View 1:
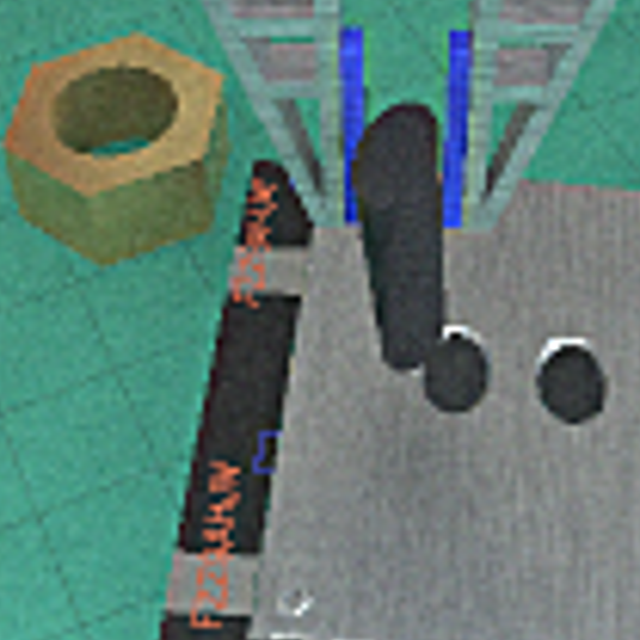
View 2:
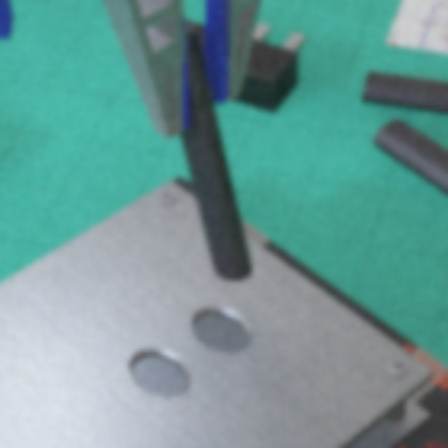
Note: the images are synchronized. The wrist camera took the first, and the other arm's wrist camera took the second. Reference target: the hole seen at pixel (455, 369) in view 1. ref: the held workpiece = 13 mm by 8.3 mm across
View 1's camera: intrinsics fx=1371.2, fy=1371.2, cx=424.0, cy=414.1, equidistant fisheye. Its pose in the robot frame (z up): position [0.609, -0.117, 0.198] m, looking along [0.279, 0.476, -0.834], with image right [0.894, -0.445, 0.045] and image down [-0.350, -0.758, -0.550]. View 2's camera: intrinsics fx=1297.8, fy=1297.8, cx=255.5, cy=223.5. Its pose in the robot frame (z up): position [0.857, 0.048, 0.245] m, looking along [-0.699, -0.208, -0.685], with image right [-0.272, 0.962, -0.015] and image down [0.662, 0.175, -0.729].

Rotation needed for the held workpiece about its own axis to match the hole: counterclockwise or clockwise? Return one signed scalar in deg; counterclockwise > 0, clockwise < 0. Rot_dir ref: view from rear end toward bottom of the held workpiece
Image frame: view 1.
19

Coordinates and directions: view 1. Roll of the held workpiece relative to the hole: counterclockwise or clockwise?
clockwise

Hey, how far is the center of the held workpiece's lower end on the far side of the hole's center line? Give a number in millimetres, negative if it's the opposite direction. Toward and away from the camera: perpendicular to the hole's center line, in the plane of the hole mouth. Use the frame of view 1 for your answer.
-3

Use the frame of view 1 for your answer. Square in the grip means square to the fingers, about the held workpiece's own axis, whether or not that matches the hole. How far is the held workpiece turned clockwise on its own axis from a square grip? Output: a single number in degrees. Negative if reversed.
23

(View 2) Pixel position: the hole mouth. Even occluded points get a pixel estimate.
(221, 329)

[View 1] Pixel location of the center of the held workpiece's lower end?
(412, 330)

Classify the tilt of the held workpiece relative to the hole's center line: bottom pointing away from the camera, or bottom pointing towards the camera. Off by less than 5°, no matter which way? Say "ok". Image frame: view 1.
away

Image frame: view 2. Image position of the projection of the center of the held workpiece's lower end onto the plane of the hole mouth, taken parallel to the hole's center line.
(234, 307)

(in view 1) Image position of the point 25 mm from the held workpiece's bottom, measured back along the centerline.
(406, 265)

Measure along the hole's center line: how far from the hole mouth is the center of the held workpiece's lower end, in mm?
12 mm

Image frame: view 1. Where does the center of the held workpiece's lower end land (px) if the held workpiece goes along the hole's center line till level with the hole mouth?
(409, 380)

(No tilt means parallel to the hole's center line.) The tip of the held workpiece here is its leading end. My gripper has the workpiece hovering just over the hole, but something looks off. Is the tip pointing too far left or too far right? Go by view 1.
Too far right.

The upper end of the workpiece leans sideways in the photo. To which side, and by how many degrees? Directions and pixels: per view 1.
Left, 2°

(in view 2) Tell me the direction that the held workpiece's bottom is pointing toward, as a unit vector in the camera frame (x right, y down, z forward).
[0.20, 0.87, 0.46]

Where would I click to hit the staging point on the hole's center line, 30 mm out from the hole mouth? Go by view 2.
(216, 231)

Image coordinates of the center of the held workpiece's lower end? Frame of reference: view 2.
(233, 268)
